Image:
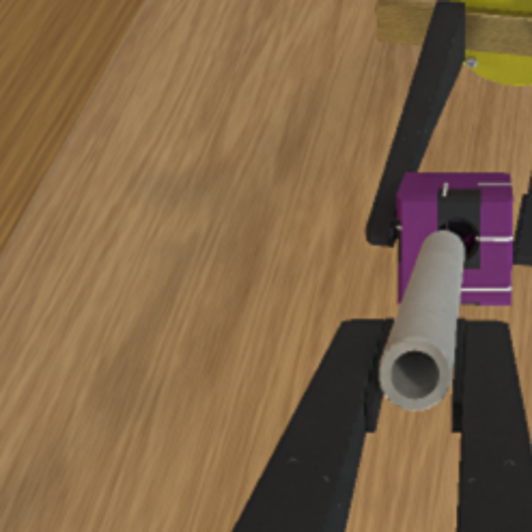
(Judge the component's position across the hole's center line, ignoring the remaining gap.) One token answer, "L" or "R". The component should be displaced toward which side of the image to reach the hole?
R
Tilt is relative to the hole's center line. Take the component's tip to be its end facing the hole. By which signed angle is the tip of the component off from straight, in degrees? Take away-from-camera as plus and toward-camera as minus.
+8°
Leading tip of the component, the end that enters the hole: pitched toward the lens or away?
Away
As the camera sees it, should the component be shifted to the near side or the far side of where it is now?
the far side
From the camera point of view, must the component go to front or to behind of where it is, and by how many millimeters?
To behind, 5 mm
